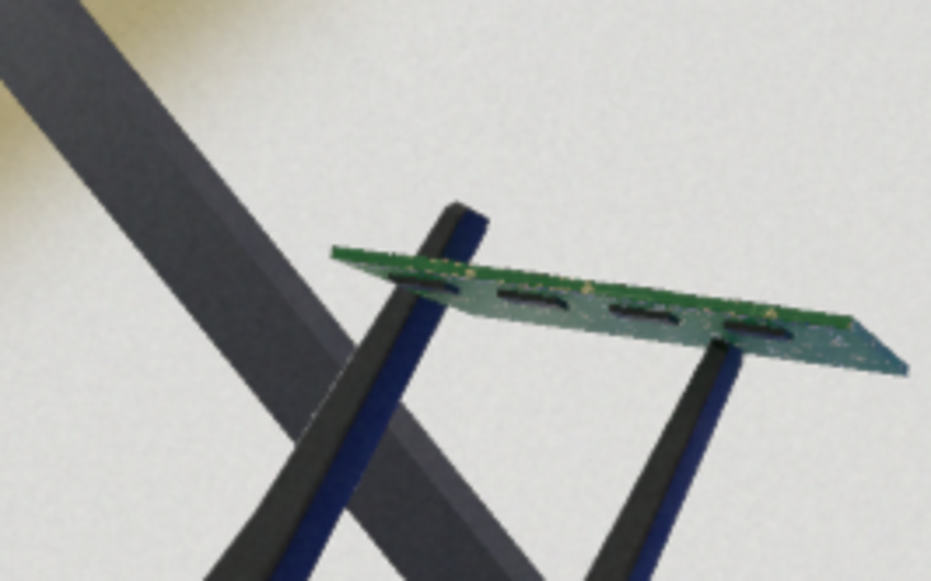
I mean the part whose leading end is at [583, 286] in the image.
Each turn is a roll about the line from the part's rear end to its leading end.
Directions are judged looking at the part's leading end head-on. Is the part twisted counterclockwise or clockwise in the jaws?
Counterclockwise
